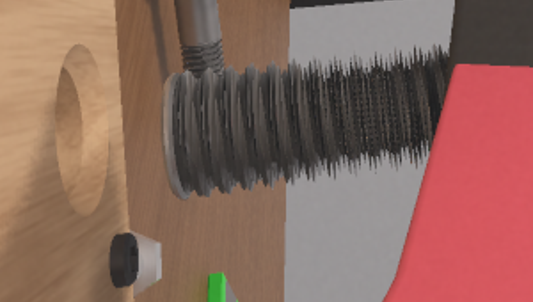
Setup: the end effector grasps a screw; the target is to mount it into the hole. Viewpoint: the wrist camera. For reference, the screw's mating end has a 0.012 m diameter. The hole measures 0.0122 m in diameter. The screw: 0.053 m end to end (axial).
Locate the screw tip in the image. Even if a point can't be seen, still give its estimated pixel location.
(174, 136)
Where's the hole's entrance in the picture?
(84, 128)
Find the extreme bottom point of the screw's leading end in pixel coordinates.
(178, 200)
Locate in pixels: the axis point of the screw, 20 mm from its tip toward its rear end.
(394, 108)
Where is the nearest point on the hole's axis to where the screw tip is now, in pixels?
(181, 118)
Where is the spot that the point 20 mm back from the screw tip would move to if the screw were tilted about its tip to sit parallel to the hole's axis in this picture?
(394, 110)
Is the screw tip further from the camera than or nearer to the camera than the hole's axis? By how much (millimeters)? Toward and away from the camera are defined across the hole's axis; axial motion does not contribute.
nearer, 3.4 mm
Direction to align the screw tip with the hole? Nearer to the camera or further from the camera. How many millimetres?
further, 3.4 mm
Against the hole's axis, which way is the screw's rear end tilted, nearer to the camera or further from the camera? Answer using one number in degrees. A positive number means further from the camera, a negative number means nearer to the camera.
0
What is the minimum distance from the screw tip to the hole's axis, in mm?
3.7 mm
